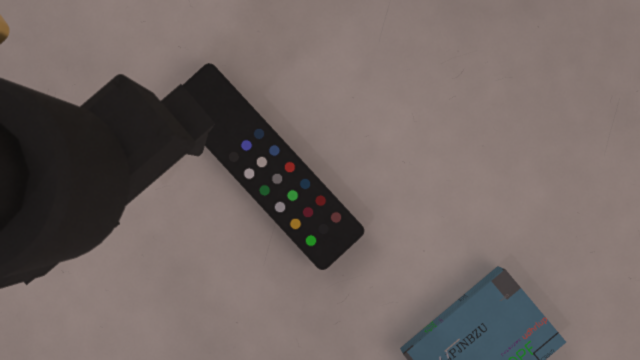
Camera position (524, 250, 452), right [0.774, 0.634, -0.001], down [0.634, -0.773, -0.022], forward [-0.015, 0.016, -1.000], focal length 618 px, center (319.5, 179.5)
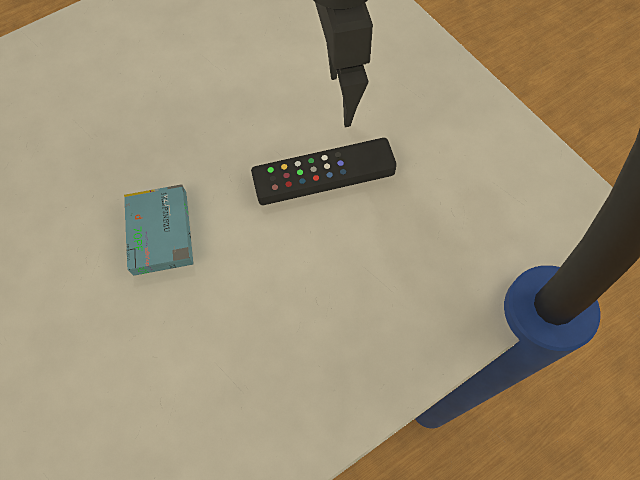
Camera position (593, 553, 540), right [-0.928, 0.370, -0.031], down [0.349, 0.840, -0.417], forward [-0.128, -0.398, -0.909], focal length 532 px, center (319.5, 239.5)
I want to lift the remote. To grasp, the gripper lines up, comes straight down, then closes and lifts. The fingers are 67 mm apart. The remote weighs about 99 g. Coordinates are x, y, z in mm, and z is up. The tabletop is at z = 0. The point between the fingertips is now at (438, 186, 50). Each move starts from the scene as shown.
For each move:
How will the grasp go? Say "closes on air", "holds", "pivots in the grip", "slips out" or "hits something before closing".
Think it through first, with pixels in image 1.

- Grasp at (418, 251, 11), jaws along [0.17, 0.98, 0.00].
Open fingertips: (171, 129) and (242, 68)
Their height above the table: 11 mm
Way in: clear.
The fingers overlap it by 6 mm from their tips.
Width at the pads: 43 mm
Once gripped, the pads press on it head-on.
Weight: about 99 g
Center of mass: (266, 166), 65 mm horizontally from the middle of where it's gripped
The pads can hold that.
Answer: holds

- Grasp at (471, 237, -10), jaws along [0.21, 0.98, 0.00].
Open fingertips: (220, 190) and (290, 134)
Their height above the table: -10 mm
Way in: a finger hits the table at (289, 129).
Answer: hits something before closing

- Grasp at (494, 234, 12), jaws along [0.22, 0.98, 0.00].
Open fingertips: (236, 213) and (310, 155)
Their height above the table: 12 mm
Way in: clear.
The fingers overlap it by 6 mm from their tips.
Width at the pads: 43 mm
Once gripped, the pads press on it head-on.
Weight: about 99 g
Center of mass: (266, 166), 13 mm horizontally from the middle of where it's gripped
The pads can hold that.
Answer: holds
